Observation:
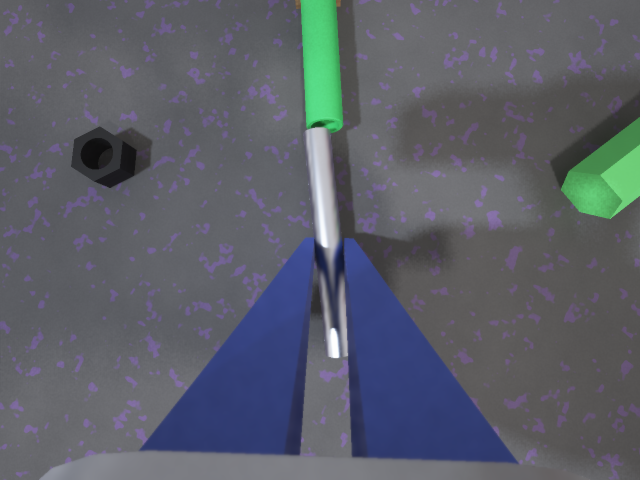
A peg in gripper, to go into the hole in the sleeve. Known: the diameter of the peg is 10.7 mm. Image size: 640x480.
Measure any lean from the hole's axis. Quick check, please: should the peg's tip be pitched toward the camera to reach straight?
No
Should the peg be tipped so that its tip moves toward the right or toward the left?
Its tip should move toward the right.
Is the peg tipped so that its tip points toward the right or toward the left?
Its tip points toward the left.
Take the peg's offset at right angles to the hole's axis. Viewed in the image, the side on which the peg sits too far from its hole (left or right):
Left
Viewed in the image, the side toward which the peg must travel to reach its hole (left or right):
Right
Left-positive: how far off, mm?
3.3 mm
